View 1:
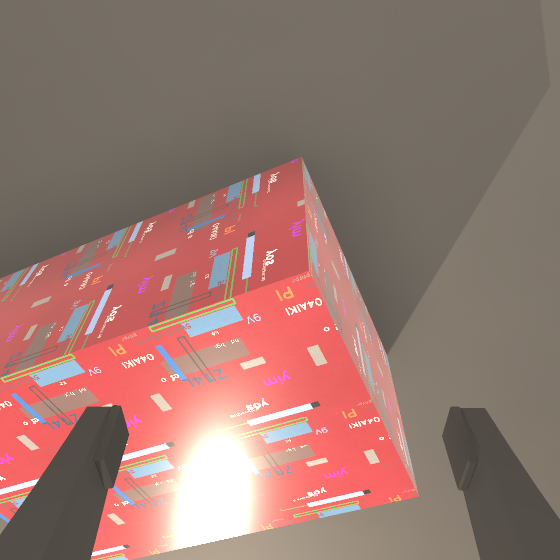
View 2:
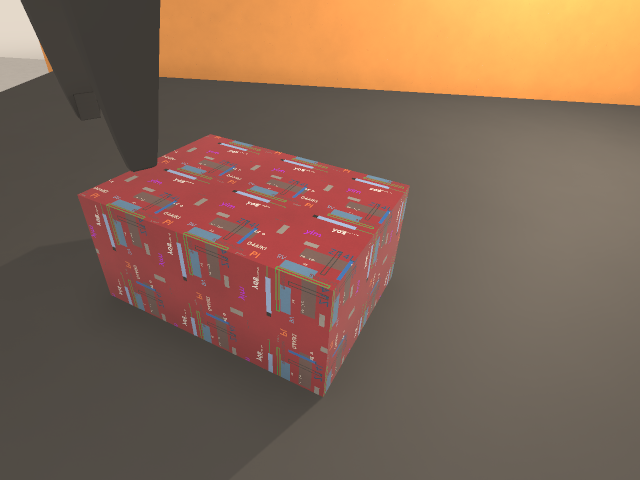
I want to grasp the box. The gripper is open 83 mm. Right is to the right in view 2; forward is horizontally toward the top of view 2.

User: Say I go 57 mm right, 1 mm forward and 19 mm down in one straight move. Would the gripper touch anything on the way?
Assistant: No.
